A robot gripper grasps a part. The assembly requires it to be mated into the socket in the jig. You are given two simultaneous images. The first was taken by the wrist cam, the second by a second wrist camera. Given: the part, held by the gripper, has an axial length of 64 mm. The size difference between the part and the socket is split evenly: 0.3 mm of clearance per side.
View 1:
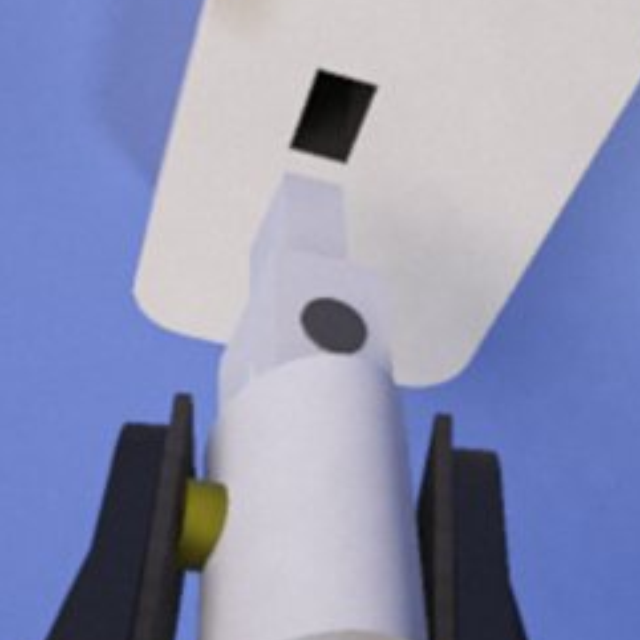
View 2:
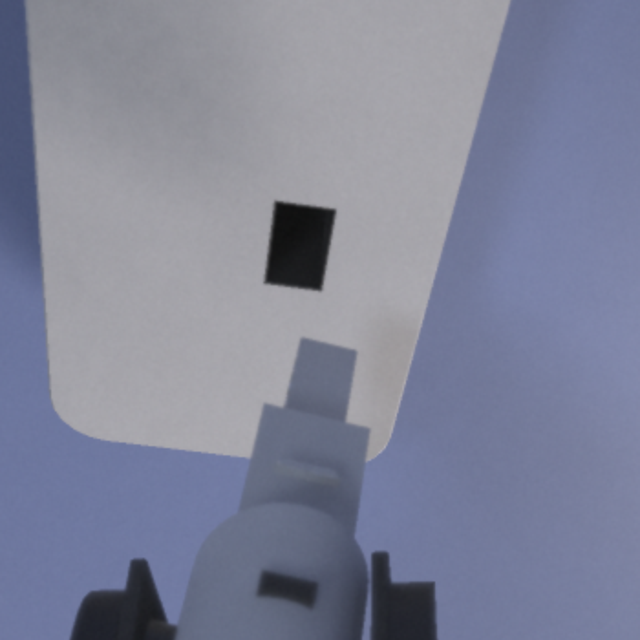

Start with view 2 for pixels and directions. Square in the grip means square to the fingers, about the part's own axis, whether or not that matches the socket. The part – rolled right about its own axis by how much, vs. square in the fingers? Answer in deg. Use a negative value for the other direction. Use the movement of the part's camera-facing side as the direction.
17
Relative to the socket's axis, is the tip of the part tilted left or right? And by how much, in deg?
right, 5°
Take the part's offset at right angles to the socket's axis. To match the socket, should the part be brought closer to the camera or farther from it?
Closer
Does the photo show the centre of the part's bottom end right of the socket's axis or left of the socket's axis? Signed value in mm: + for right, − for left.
4.1
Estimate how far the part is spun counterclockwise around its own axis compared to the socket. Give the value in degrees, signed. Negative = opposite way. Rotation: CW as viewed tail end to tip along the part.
-3
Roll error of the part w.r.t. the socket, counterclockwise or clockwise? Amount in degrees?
clockwise, 3°
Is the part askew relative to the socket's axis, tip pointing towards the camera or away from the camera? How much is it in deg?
0°
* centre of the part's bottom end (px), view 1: (295, 214)
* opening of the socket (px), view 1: (332, 117)
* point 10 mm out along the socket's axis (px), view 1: (328, 163)
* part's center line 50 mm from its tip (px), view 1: (305, 566)
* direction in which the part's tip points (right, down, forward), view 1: [-0.05, -0.76, 0.64]
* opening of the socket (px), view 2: (299, 247)
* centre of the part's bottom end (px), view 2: (319, 378)
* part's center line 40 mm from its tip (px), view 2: (271, 624)
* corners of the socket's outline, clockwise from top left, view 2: (276, 202), (334, 210), (320, 289), (265, 282)
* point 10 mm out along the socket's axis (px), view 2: (295, 291)
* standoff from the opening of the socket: 24.3 mm
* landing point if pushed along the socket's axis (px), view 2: (325, 264)
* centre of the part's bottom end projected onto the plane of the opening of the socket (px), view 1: (307, 96)
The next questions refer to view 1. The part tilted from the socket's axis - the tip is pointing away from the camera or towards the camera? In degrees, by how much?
towards, 1°
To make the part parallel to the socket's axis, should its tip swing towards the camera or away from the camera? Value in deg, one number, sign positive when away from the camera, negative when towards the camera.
1
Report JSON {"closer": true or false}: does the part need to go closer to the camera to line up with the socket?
{"closer": false}
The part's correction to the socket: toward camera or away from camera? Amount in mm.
Away from camera, 3.3 mm.
